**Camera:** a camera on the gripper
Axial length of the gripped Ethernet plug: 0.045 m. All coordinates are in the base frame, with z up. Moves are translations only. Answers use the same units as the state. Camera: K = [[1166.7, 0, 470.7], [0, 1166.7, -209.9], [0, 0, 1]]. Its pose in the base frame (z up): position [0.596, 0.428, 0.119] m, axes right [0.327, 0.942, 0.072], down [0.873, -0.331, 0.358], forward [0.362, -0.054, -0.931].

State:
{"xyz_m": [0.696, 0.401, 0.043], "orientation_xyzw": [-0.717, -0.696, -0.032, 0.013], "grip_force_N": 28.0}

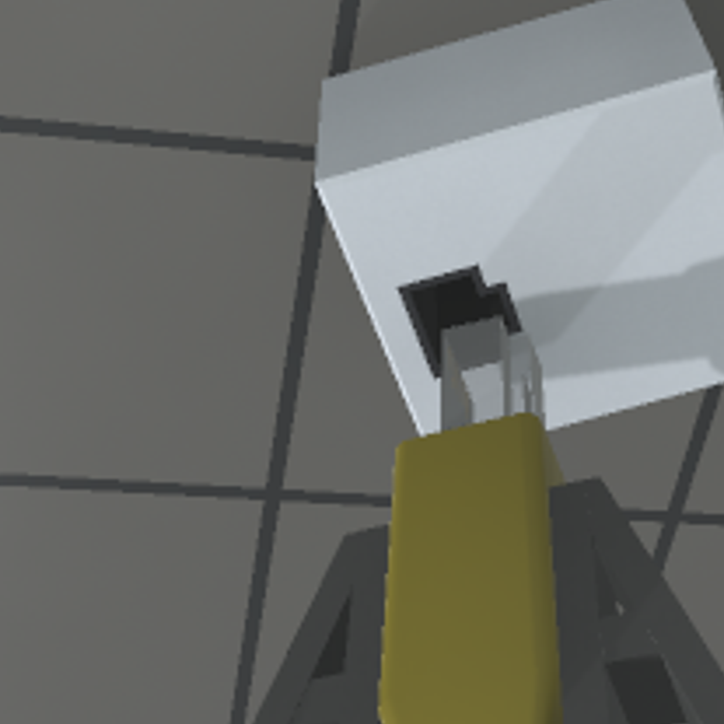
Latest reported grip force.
28.0 N
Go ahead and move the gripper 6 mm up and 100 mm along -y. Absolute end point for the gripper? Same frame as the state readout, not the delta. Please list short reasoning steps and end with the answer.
Now at [0.696, 0.401, 0.043]
Move by [0.000, -0.100, 0.006]
x: 0.696 + 0.000 = 0.696
y: 0.401 - 0.100 = 0.301
z: 0.043 + 0.006 = 0.049
Answer: [0.696, 0.301, 0.049]
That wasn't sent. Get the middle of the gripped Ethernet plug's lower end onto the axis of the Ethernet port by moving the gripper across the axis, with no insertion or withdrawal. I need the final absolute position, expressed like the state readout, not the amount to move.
[0.692, 0.399, 0.043]
